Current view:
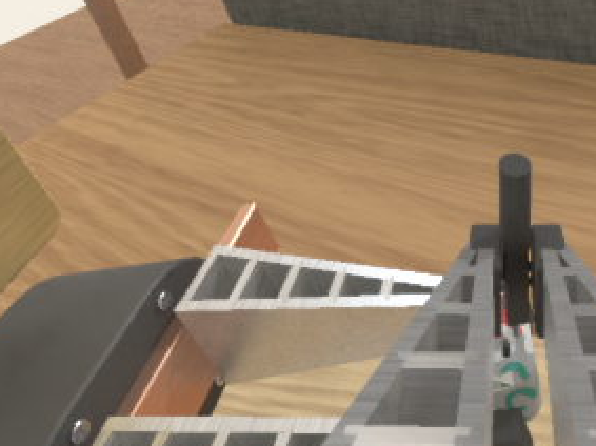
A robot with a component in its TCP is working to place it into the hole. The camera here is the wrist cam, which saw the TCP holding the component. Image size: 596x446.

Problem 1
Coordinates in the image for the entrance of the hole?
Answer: [505, 348]
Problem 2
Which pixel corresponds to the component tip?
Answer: [515, 329]
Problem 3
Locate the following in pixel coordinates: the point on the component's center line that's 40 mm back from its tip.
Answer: [515, 185]
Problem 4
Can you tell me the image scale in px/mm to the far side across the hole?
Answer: 4.2
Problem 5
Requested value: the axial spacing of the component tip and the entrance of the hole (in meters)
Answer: 0.0006 m
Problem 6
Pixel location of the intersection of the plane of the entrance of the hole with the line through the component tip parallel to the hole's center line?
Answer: [516, 331]
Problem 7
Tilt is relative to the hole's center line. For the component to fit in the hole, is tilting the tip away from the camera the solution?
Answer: Yes
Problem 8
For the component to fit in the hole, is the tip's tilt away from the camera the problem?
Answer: No
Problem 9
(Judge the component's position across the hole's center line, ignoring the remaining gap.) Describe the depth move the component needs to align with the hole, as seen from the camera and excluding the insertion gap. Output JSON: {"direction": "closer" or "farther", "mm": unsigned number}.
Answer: {"direction": "closer", "mm": 3.3}
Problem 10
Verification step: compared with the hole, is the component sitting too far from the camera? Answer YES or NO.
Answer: YES
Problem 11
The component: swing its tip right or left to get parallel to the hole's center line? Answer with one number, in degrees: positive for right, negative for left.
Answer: 9
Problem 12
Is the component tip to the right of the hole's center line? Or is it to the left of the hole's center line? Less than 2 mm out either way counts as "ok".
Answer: Right
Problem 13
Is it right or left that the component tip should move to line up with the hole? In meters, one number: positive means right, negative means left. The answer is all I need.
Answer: -0.0032
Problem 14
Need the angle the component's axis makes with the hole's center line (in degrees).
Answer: 10°
